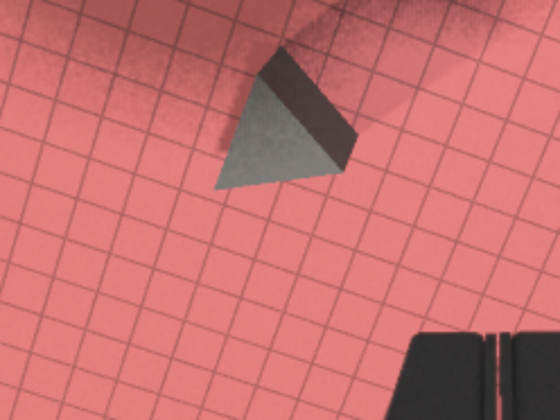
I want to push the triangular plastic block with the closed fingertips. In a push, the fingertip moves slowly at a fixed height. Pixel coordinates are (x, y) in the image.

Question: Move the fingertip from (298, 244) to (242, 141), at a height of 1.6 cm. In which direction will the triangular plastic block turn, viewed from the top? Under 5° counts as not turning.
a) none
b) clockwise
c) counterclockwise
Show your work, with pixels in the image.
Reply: In the image, it goes mostly up.
The center of mass is at (283, 127).
The push's line passes left of the center of mass.
Pushing up, left of the center of mass, turns it clockwise.
Answer: b
